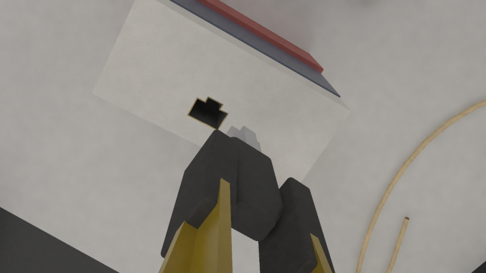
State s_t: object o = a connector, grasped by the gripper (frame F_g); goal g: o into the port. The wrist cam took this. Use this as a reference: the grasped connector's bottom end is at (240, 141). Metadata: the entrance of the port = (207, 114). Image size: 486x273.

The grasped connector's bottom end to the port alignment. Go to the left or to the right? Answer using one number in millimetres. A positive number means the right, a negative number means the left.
-11.3

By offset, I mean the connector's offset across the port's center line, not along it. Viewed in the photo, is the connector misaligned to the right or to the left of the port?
Right

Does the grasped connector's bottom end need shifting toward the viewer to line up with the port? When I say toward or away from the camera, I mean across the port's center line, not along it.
Yes

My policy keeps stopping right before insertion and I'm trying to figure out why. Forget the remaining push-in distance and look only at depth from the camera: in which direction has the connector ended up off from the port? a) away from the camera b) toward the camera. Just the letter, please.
a

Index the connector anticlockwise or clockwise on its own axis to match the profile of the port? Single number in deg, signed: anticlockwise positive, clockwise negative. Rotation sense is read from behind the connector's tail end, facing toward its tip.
5

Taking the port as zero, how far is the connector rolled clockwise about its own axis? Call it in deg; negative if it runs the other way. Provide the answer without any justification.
5
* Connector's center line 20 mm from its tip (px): (243, 167)
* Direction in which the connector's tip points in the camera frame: [-0.06, -0.39, 0.92]
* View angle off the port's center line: 20 degrees
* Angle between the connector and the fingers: 4 degrees
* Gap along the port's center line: 11.5 mm
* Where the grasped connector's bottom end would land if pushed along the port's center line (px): (238, 128)
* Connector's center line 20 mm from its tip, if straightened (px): (243, 167)
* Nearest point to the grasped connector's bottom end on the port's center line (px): (206, 126)
